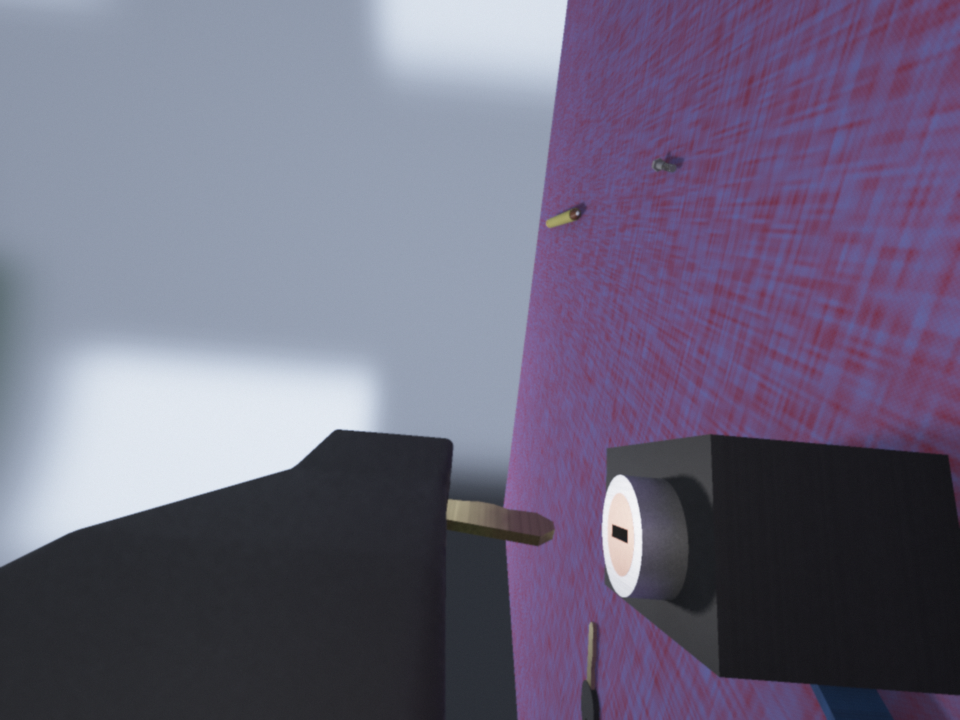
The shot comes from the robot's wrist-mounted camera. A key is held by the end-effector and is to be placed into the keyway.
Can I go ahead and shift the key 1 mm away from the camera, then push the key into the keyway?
No. That move goes the wrong way. Swing the key's back end 5 degrees down in the image, pivoting on its tip. Twist it 26 degrees counterclockwise, as seen from its back end. Move the key 1 mm towards the camera. Then guide it straight in.
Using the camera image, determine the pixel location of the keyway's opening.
(619, 533)
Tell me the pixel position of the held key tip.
(552, 530)
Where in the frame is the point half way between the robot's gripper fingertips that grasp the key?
(389, 487)
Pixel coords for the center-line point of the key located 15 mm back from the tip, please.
(473, 515)
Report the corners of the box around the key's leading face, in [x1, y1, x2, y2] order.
[551, 521, 554, 539]
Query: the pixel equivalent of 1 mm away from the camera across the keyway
1.8
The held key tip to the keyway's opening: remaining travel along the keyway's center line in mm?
12 mm
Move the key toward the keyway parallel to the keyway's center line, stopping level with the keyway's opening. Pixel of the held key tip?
(618, 535)
